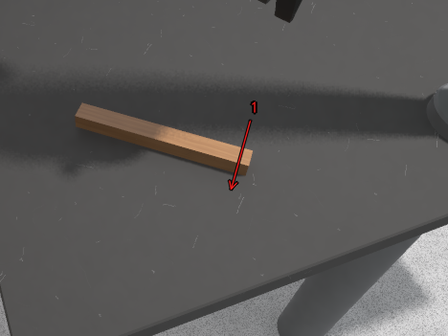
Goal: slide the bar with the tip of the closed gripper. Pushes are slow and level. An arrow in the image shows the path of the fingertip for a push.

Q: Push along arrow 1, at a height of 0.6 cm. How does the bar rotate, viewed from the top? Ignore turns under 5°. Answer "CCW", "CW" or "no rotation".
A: CW
